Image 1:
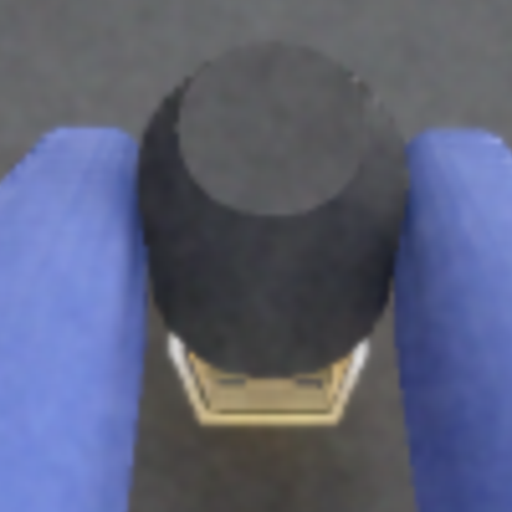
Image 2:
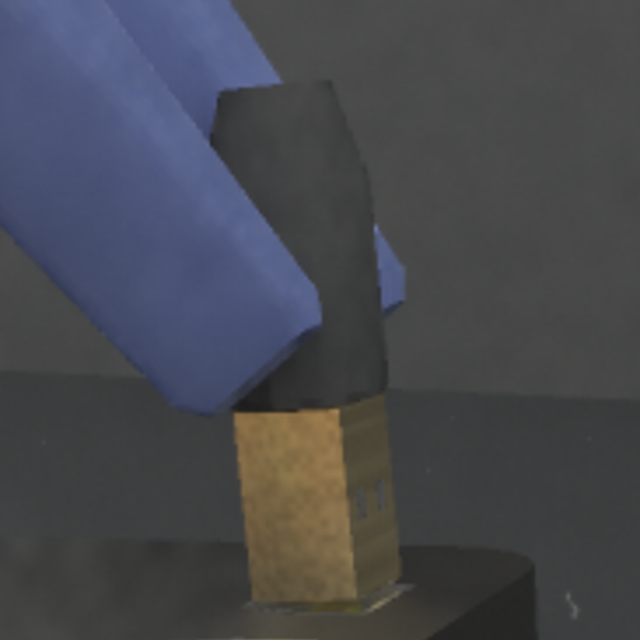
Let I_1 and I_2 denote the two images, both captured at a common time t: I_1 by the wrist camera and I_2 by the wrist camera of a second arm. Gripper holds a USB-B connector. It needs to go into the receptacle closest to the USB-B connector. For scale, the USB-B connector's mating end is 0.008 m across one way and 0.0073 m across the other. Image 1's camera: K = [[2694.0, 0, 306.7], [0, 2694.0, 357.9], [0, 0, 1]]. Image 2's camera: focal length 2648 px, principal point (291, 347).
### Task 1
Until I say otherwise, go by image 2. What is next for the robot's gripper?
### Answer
Swing the USB-B connector's top 3° right, pivoting on its tip. Then push it straight in.
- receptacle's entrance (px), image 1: (269, 337)
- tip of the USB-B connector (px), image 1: (270, 335)
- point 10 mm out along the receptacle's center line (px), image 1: (270, 270)
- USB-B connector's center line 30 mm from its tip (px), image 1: (272, 139)
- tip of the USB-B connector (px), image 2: (324, 592)
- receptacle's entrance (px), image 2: (325, 598)
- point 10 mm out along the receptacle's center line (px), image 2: (317, 438)
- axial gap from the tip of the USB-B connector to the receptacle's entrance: 0.4 mm
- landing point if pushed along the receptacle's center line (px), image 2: (324, 598)
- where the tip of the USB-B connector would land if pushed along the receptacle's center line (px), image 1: (270, 337)
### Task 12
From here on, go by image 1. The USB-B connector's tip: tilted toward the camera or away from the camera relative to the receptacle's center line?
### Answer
away
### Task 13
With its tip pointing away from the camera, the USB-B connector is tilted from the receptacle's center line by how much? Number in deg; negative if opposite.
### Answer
3
